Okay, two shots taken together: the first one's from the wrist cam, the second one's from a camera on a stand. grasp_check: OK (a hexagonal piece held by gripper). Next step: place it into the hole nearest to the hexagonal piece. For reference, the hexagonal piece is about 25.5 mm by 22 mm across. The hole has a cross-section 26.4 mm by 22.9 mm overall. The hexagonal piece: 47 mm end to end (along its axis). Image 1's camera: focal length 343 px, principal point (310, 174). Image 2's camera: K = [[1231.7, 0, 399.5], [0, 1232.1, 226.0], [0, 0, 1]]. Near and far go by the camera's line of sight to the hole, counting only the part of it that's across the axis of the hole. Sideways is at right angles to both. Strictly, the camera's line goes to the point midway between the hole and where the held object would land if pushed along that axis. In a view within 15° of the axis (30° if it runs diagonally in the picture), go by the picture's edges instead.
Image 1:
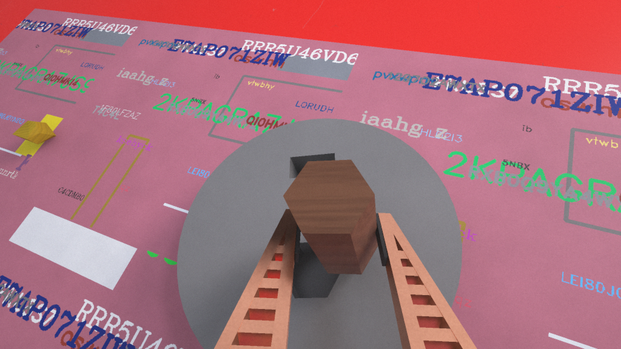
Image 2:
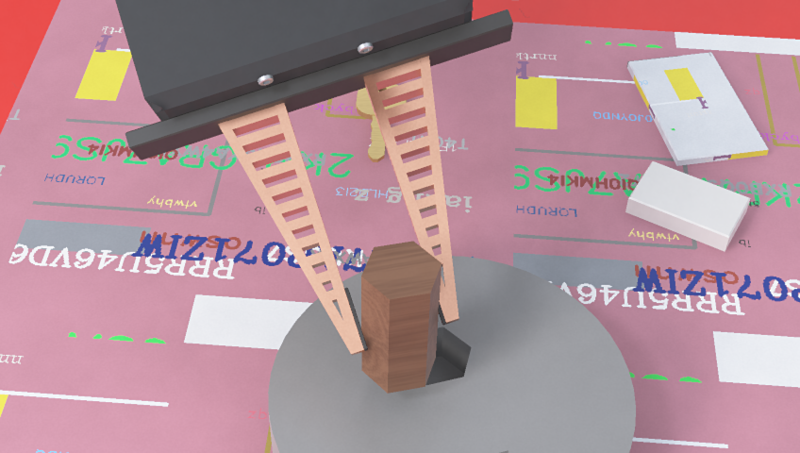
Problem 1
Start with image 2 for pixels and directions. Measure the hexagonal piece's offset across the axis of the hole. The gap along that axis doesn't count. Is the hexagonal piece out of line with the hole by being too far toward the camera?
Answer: Yes
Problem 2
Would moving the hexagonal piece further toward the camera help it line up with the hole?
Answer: No
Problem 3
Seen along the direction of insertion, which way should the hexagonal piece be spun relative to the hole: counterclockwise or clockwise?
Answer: It should be spun counterclockwise.
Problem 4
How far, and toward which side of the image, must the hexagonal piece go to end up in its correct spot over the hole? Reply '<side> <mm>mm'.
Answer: right 12.3mm
